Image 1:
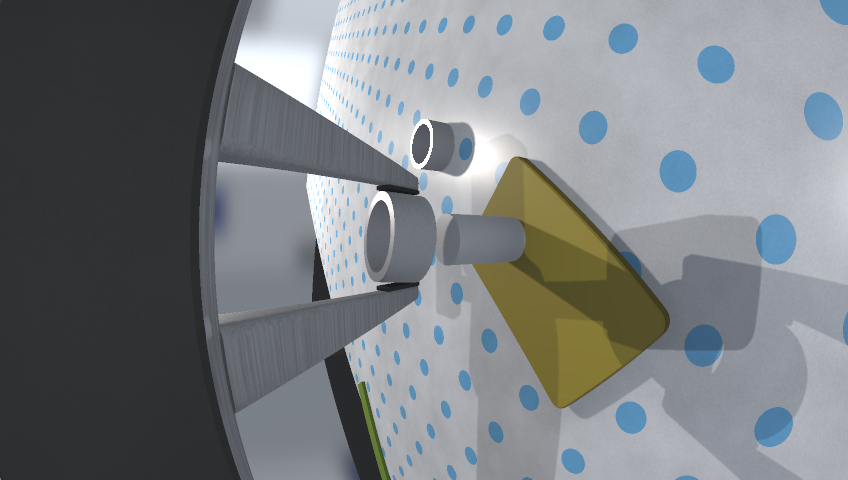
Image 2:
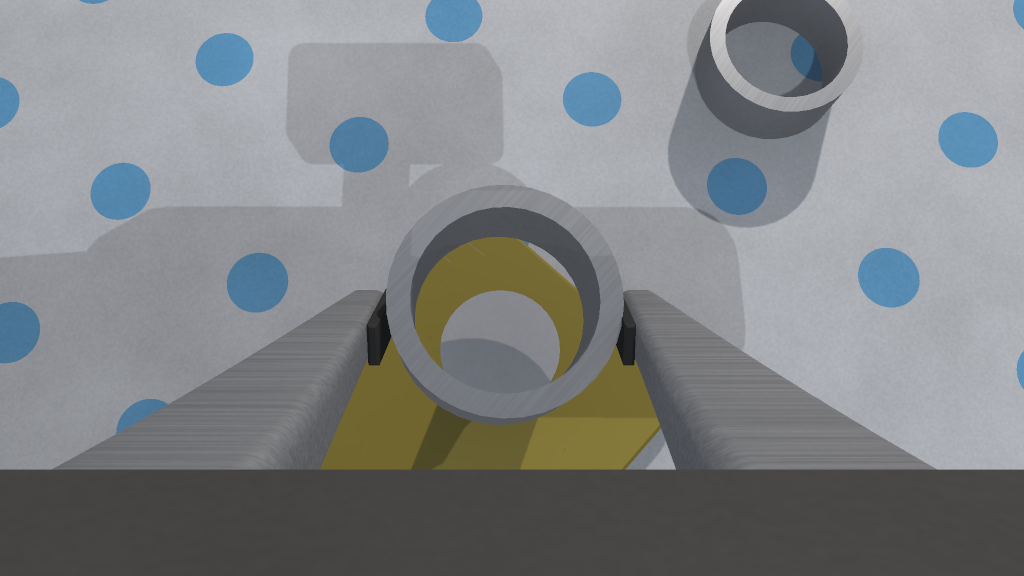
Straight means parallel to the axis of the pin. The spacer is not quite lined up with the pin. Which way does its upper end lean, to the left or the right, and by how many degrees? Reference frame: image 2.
To the right, 4.1°
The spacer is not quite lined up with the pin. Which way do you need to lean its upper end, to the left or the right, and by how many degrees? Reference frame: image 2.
To the left, 4.1°
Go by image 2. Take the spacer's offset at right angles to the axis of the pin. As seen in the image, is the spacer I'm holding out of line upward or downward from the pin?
upward
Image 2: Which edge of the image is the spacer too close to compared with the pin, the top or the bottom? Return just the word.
top
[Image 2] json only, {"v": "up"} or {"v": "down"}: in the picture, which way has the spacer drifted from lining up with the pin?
{"v": "up"}
